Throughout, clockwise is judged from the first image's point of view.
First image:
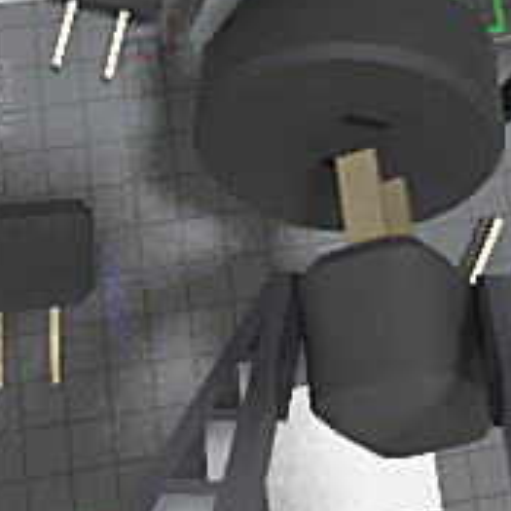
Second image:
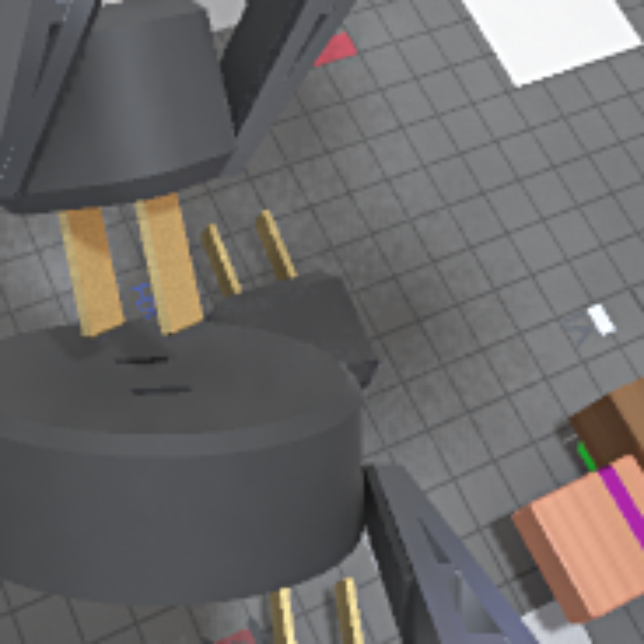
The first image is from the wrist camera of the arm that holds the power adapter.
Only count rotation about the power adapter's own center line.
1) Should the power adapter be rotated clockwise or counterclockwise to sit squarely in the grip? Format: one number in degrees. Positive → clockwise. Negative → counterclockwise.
+20
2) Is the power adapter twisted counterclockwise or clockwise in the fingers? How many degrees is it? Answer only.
counterclockwise, 20 degrees
